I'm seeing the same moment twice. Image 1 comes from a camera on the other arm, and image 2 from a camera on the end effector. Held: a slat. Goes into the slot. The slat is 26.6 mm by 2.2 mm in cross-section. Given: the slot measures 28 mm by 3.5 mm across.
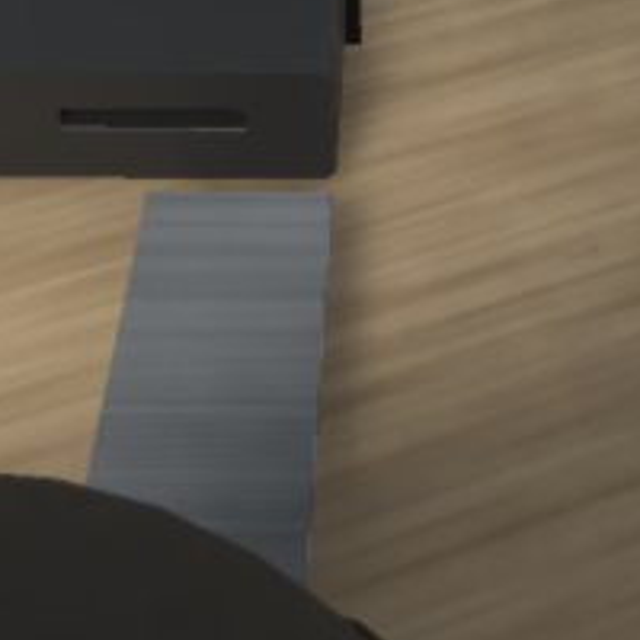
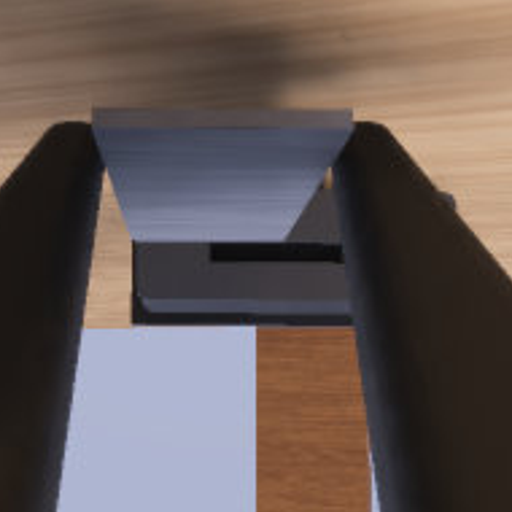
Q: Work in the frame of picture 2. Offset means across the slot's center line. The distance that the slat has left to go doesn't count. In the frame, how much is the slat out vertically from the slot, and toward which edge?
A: 1.2 mm, toward the top edge
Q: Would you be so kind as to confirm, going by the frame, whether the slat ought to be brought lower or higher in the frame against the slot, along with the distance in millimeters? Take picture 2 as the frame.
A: Lower, 1.2 mm
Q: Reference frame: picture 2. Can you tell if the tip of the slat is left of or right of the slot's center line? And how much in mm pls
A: 14.7 mm left
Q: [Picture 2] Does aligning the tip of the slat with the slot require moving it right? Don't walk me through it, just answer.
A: yes
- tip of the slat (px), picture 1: [239, 197]
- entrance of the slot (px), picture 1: [152, 119]
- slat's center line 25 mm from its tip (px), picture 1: [221, 327]
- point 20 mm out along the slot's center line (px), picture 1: [132, 209]
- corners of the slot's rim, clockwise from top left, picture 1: [60, 110], [243, 111], [244, 129], [62, 128]
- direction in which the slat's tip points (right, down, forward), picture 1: [0.05, -0.55, 0.83]
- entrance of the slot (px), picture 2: [284, 251]
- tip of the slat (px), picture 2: [207, 234]
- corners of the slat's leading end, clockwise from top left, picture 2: [131, 228], [283, 228], [283, 241], [131, 240]
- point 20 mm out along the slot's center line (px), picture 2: [293, 238]
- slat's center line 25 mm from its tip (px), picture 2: [210, 214]
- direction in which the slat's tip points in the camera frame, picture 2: [-0.03, 0.21, 0.98]
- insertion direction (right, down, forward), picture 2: [-0.03, 0.21, 0.98]
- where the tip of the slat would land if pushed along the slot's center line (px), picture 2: [206, 245]
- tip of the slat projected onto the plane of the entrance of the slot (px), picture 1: [249, 125]
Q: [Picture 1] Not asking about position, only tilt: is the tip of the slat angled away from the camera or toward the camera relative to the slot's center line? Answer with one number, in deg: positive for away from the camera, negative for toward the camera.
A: 0.0
